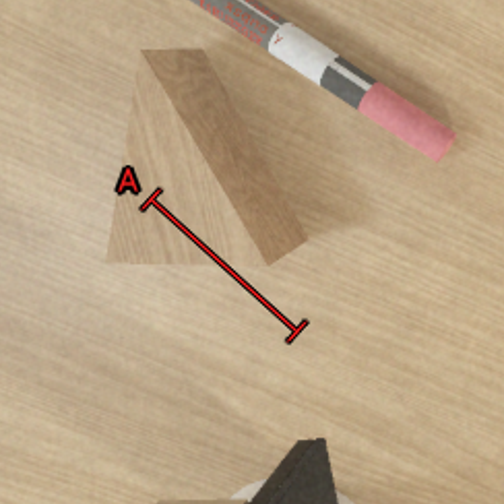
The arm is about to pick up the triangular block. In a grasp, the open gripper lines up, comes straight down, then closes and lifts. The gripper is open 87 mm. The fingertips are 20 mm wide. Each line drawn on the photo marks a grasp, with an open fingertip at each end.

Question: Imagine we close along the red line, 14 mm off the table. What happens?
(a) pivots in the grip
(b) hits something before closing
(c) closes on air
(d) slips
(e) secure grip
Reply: b
